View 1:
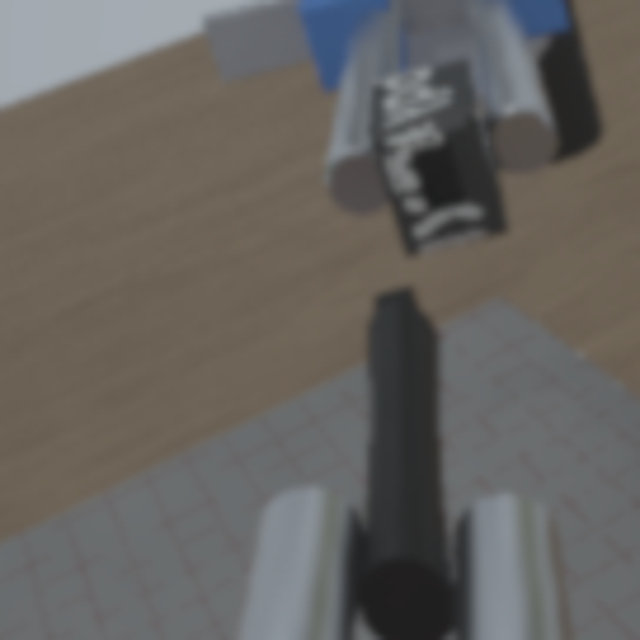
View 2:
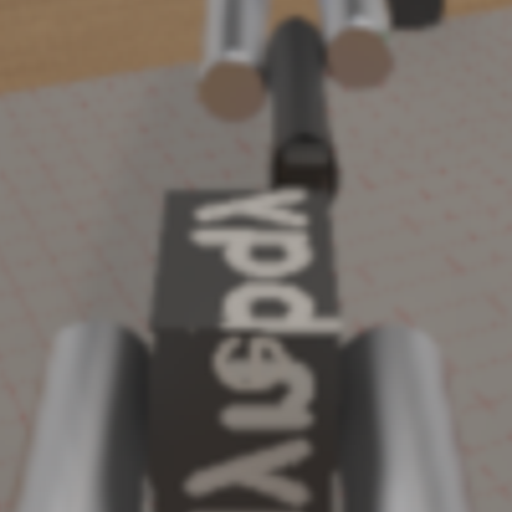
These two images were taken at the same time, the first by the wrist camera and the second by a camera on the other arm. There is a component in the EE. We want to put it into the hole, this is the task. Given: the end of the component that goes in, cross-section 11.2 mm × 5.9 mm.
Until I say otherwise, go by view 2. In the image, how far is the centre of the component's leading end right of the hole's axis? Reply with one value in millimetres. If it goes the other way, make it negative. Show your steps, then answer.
Leading end at x=305, y=197, hole at x=244, y=258
Gap along the axis ≈ 29.0 mm
Pushed straight in, it lands at x=312, y=323
Its miss has a component of 67.2 px right
Scale that way ≈ 8.54 px/mm
Offset = 67.2 / 8.54 = 7.9 mm
Answer: 7.9
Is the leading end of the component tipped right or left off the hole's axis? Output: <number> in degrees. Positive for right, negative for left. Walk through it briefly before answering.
Leading end at x=305, y=197
50 mm back along its center line: x=296, y=65
If it were straight, that would be at x=296, y=47
The difference has a component of 0.1 px left
At about 5.81 px/mm, that's 0.1 / 5.81 = 0.0 mm
Its rear end leans asin(0.0 / 50) = 0° that way
Answer: 0
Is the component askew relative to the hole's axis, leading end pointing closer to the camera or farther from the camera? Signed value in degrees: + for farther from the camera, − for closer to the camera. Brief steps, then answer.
Leading end at x=305, y=197
50 mm back along its center line: x=296, y=65
If it were straight, that would be at x=296, y=47
The difference has a component of 18.1 px farther from the camera
At about 5.33 px/mm, that's 18.1 / 5.33 = 3.4 mm
Its rear end leans asin(3.4 / 50) = 4° that way, so its leading end points closer to the camera
Answer: -4
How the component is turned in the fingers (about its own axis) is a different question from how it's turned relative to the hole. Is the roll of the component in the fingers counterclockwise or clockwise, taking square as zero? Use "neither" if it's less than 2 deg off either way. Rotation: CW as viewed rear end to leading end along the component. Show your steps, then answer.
Across its leading end, its midline runs from x=284, y=196 to x=325, y=197
Square in the fingers, that would run from x=285, y=202 to x=324, y=191
So it's rolled about 18° counterclockwise
Answer: Counterclockwise
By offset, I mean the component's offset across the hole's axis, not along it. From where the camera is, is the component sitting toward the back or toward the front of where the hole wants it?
back
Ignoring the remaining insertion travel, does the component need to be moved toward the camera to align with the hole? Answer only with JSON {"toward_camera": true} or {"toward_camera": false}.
{"toward_camera": true}
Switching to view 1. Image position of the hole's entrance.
x=438, y=178
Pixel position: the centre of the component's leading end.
x=403, y=319
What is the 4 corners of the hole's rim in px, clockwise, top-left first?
x=410, y=151, x=447, y=141, x=465, y=204, x=429, y=213
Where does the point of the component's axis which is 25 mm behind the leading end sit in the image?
x=404, y=424
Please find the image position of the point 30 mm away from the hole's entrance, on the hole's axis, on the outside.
x=441, y=258
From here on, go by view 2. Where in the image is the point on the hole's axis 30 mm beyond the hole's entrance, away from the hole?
x=246, y=136
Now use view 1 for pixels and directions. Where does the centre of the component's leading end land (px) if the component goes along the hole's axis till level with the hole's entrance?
x=405, y=235
